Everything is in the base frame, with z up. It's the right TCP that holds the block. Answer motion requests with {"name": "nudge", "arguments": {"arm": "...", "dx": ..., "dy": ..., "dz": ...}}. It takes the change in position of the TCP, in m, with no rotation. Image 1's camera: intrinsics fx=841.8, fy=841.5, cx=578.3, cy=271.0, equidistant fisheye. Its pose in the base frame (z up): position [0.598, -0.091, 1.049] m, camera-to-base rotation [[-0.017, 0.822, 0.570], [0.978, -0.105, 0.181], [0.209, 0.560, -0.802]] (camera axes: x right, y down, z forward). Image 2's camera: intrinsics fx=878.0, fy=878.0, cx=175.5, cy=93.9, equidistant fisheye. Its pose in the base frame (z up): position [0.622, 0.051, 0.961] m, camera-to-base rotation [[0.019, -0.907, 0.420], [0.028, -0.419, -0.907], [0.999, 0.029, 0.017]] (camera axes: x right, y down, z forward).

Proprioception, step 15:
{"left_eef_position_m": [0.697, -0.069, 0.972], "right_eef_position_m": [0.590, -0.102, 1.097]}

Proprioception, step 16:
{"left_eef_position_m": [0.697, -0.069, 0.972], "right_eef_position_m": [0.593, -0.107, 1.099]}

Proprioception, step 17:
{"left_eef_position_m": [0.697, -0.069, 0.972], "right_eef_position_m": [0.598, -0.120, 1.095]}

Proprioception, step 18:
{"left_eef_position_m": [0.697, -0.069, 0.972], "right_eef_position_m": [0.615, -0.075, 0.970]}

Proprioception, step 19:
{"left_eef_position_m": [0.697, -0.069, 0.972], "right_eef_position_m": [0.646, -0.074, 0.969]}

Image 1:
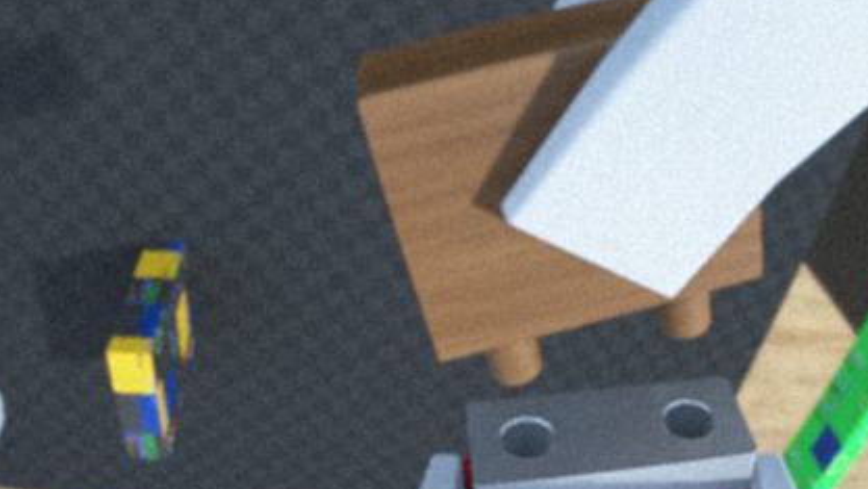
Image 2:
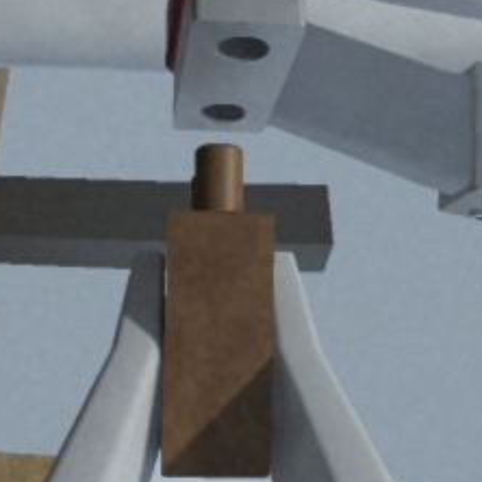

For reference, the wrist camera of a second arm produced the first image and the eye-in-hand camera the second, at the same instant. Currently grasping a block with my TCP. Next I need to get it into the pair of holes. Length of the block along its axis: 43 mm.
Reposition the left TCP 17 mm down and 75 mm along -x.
{"name": "nudge", "arguments": {"arm": "left", "dx": -0.075, "dy": 0.000, "dz": -0.017}}
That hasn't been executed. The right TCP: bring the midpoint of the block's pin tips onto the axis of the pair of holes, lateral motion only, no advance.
{"name": "nudge", "arguments": {"arm": "right", "dx": 0.000, "dy": 0.001, "dz": 0.003}}
